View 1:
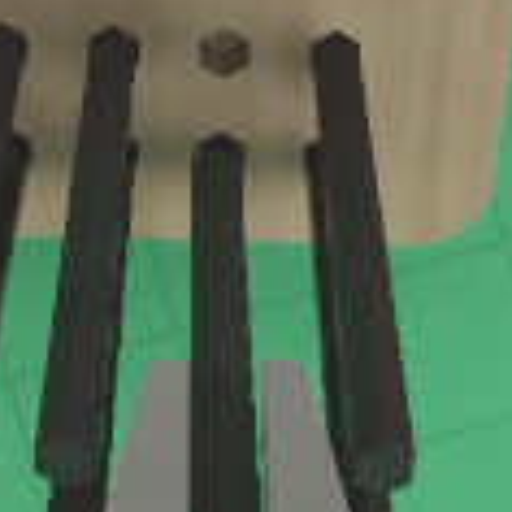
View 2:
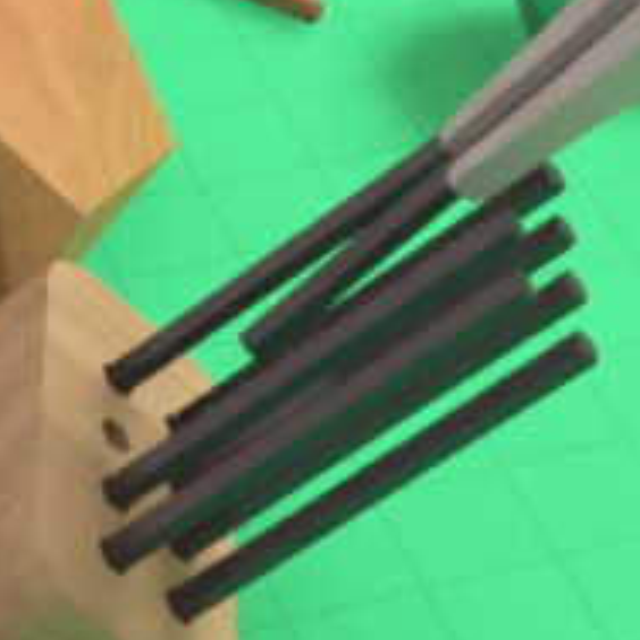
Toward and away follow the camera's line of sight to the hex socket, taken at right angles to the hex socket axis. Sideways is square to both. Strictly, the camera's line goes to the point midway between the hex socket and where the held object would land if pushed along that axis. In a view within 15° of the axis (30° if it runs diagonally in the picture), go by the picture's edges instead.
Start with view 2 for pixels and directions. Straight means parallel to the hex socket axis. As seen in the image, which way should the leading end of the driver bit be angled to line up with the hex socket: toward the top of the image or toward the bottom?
top

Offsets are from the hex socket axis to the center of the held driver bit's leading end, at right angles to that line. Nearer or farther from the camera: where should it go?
farther

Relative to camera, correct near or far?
Far

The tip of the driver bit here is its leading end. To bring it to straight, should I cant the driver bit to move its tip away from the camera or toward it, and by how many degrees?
Tip toward the camera, 2°

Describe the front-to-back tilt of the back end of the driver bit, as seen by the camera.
Leaning toward the camera
